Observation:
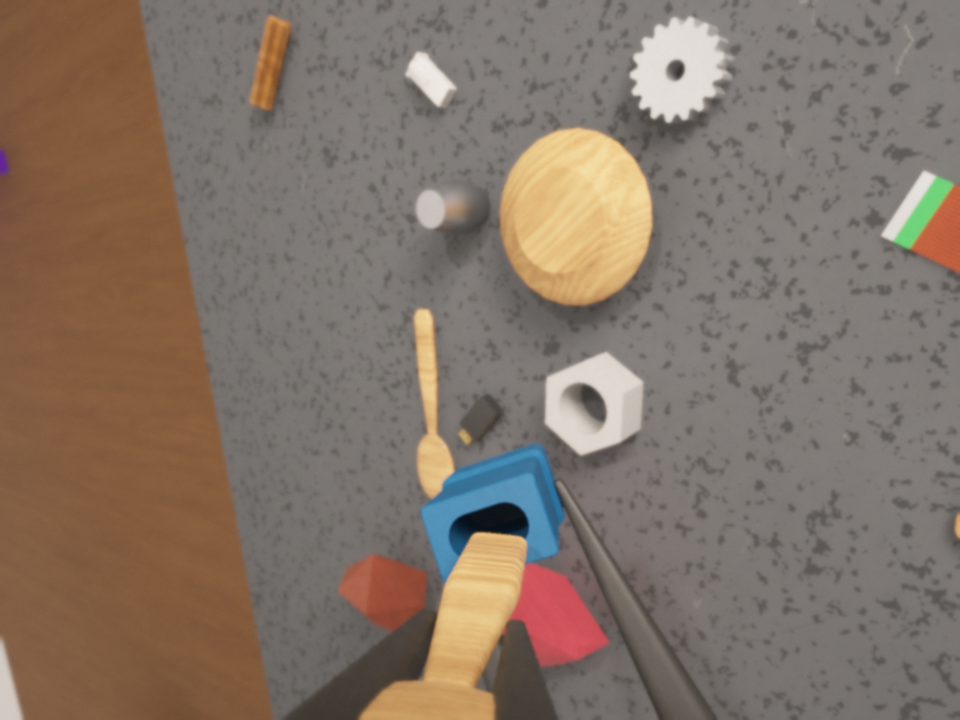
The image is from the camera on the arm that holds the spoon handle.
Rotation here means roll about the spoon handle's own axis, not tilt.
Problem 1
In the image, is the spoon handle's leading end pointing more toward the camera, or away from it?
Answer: Away
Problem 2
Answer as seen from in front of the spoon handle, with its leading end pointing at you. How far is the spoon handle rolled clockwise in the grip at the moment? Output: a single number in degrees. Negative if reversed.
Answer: 0.0
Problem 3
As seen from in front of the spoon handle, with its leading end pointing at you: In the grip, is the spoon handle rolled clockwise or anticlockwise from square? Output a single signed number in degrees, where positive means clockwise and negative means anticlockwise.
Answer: 0.0
